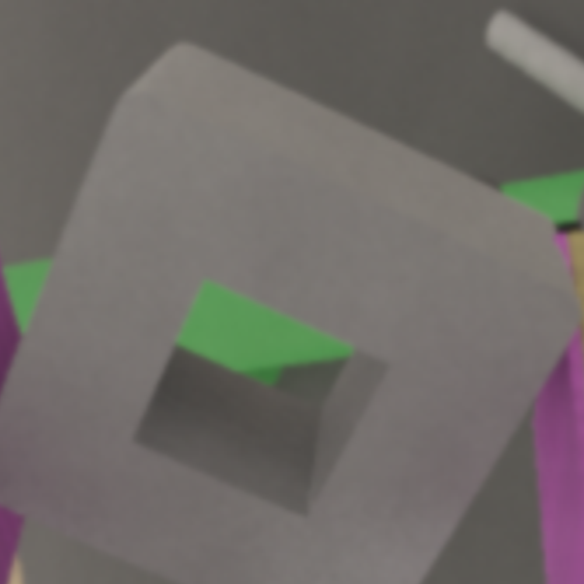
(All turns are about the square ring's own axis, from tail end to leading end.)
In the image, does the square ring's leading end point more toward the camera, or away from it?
Away
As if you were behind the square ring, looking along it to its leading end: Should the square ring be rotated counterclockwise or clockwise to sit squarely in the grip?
Counterclockwise
